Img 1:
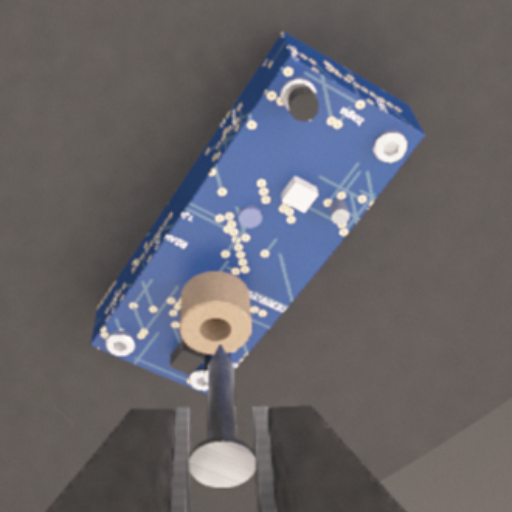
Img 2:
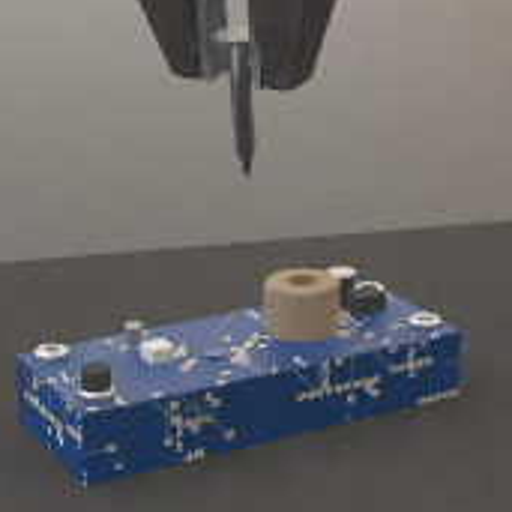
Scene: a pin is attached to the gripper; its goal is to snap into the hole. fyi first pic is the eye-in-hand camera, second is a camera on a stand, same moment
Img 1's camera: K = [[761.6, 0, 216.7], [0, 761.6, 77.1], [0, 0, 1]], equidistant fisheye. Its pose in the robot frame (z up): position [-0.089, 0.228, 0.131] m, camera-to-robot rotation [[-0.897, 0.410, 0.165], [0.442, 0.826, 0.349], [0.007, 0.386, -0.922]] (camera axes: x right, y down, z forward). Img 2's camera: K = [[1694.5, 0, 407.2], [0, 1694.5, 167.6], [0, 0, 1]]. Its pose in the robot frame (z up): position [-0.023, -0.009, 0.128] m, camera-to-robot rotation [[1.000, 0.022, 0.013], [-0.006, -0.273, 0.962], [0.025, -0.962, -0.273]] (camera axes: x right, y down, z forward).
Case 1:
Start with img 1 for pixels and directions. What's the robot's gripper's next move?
Swing the pin's rear end 7° away from the viewer, pivoting on its tip. Move the pin 21.3 mm away from the viewer. Then push it straight in.
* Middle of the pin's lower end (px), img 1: (220, 345)
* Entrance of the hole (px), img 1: (215, 329)
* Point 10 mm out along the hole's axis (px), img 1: (215, 361)
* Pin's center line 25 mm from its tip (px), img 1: (222, 445)
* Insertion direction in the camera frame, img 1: [-0.01, -0.39, 0.92]
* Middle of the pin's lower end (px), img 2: (247, 176)
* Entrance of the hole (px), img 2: (302, 280)
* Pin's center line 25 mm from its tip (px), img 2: (238, 54)
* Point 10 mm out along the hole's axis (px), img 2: (303, 235)
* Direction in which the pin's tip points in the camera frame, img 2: [0.03, 0.93, 0.38]
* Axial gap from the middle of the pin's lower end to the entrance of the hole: 28.0 mm
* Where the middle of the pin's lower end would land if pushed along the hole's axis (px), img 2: (247, 310)
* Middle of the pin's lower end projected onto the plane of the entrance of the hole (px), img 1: (219, 250)
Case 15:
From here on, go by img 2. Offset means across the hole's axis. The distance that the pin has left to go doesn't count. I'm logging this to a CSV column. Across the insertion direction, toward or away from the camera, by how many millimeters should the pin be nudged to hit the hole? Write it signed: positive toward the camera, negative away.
-18.0
